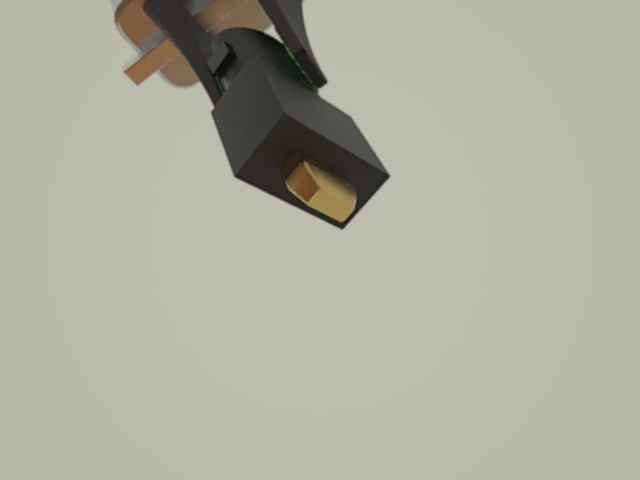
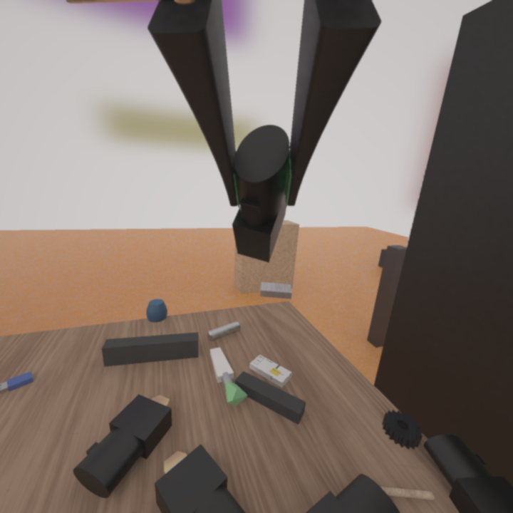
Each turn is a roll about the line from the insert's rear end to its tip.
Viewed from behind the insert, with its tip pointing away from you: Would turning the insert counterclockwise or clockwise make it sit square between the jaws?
Counterclockwise
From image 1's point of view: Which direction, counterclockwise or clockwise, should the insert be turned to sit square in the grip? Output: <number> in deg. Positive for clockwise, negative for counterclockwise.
18
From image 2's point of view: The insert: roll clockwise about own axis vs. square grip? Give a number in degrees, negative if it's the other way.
18
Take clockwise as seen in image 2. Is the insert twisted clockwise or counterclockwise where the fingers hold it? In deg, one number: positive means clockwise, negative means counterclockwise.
18
